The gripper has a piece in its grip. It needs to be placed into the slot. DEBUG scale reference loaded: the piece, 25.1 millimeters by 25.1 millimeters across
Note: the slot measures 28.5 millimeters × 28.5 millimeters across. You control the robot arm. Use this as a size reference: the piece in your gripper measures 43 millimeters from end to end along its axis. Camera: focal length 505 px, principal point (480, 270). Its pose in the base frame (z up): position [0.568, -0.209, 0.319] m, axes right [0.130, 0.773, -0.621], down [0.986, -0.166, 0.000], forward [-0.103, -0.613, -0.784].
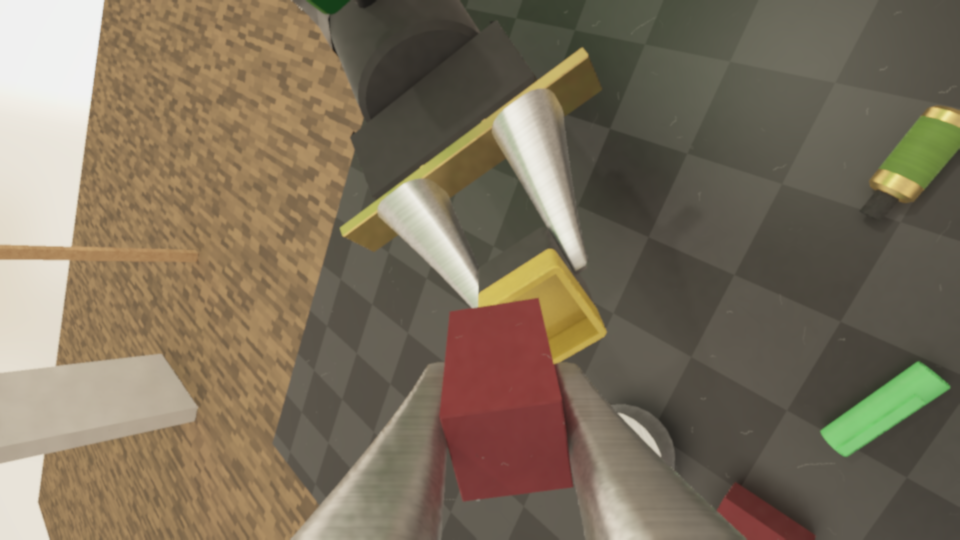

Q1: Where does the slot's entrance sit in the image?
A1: (542, 325)
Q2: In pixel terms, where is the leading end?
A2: (500, 341)
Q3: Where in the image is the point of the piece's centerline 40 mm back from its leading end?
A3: (508, 443)
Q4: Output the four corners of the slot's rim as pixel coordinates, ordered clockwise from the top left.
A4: (485, 317), (555, 273), (599, 333), (531, 372)
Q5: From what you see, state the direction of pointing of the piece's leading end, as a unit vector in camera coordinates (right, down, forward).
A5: [0.00, -0.43, 0.90]
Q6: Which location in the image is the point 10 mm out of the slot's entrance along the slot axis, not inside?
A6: (546, 341)
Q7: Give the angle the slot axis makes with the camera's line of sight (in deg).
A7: 33°
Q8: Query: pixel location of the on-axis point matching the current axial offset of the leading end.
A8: (552, 371)
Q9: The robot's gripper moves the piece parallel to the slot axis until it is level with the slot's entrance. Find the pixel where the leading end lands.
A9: (497, 298)
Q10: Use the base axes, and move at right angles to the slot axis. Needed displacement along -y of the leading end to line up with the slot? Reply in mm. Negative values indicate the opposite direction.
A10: -7.7
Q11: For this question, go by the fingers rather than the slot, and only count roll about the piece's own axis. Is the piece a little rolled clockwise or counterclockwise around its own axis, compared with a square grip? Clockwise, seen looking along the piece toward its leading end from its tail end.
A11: counterclockwise
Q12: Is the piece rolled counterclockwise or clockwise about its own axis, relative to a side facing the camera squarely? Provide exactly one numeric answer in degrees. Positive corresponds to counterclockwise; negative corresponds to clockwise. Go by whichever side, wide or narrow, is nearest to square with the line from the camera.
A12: 5
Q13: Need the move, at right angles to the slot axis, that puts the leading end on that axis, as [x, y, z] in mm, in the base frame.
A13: [11.1, 7.7, -13.4]
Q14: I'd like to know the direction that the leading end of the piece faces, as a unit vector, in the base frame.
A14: [-0.52, -0.48, -0.70]
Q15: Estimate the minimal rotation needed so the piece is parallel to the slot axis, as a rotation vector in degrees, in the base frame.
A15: [0, 0, 0]
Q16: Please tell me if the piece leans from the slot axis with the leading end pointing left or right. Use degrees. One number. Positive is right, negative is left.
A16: 0
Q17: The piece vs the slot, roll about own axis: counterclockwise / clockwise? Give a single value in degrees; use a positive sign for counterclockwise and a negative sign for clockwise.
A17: -26
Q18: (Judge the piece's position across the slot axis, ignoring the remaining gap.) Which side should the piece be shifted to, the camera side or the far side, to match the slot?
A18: The far side, 13.1 mm.
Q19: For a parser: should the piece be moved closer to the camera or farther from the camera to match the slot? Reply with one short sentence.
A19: It should be moved farther from the camera.
